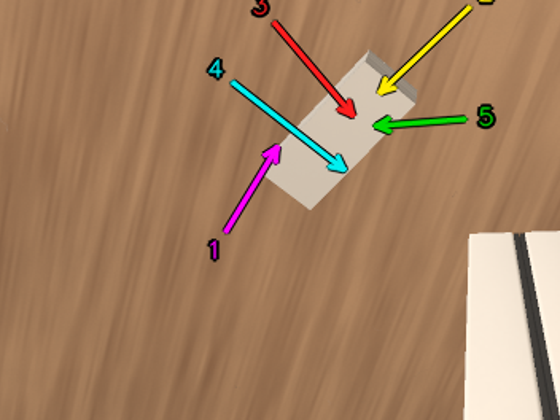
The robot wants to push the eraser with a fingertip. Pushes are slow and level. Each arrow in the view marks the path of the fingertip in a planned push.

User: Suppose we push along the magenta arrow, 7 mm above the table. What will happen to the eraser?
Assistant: It slides, and turns clockwise by about 25° (seen from above).
